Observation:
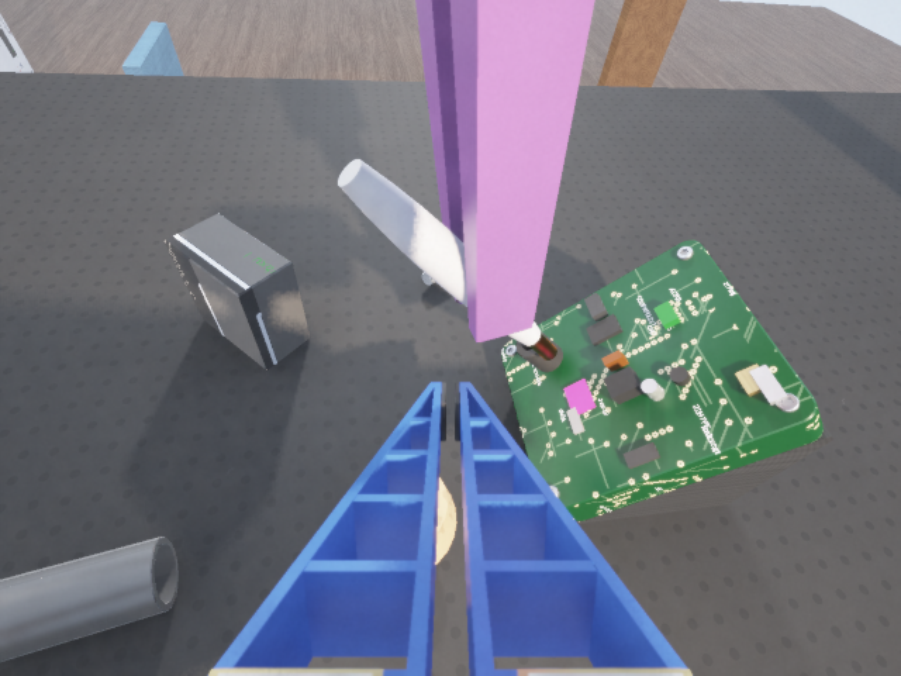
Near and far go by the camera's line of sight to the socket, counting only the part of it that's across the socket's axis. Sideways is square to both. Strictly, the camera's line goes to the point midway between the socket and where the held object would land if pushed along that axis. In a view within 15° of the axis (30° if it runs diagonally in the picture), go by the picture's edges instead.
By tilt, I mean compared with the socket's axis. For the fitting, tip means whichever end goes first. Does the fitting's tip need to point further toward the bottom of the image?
No
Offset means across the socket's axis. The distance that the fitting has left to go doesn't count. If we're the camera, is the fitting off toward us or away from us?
toward us
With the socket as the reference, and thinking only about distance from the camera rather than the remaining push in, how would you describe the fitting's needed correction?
Further from the camera
